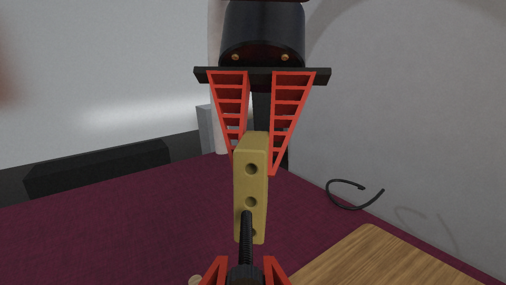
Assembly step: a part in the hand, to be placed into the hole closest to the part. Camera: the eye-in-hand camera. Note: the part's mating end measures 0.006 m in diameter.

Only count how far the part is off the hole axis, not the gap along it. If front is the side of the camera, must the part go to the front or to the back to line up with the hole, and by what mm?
To the front, 3 mm.

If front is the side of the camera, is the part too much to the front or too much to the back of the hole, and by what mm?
Too much to the back, 3 mm.

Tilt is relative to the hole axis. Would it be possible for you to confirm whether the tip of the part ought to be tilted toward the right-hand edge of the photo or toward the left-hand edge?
It ought to be tilted toward the right-hand edge.

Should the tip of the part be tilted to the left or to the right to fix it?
The tip should be tilted to the right.
